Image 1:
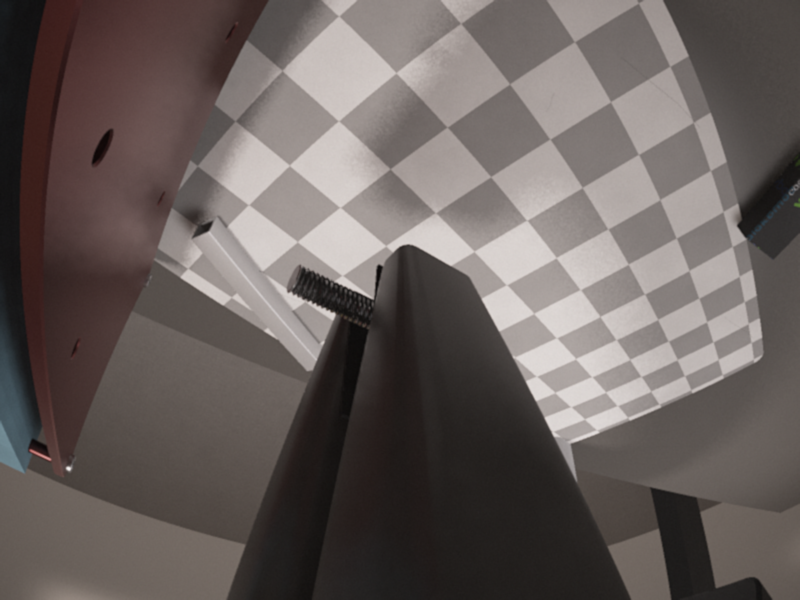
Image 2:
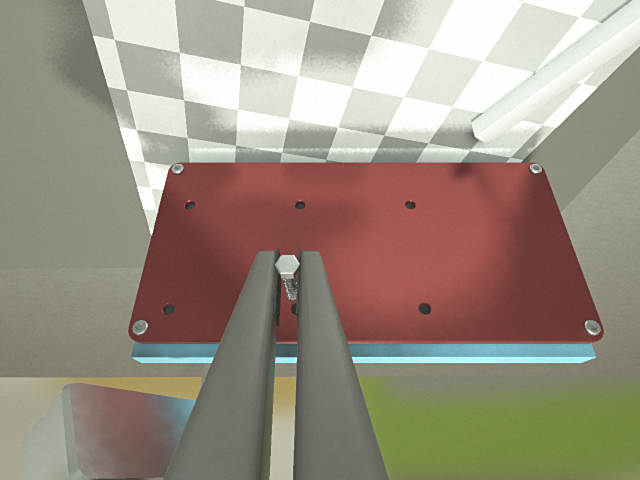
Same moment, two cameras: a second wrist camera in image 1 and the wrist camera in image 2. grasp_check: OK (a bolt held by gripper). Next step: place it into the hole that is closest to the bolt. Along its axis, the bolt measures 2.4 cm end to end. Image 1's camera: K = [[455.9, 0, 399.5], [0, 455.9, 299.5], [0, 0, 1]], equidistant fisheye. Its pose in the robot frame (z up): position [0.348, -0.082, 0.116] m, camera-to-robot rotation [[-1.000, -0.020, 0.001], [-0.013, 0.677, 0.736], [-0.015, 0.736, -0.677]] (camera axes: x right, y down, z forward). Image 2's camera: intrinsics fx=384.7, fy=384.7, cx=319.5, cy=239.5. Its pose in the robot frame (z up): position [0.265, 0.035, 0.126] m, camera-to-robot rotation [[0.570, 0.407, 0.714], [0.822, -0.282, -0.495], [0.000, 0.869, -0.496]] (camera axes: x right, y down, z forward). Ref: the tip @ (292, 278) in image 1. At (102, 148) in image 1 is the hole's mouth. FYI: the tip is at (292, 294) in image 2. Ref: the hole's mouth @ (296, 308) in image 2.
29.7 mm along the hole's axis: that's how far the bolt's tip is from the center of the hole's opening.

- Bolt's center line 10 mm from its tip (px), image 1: (361, 310)
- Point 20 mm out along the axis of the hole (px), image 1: (236, 214)
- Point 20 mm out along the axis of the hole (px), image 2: (293, 290)
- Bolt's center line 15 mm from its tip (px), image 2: (289, 276)
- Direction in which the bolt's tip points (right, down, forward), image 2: [0.00, 0.50, 0.87]
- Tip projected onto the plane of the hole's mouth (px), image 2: (297, 321)
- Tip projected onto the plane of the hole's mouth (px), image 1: (79, 174)
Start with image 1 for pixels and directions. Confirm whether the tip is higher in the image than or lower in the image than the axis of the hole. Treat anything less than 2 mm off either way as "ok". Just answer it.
Lower
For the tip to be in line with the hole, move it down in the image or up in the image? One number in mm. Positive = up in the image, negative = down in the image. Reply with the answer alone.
4
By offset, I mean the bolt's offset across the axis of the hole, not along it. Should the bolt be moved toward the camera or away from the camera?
away from the camera
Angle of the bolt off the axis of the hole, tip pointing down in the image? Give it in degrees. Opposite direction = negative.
0
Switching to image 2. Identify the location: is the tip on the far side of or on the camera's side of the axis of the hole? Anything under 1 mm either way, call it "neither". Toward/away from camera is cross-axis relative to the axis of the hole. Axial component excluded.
Camera's side
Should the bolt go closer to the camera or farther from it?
Farther
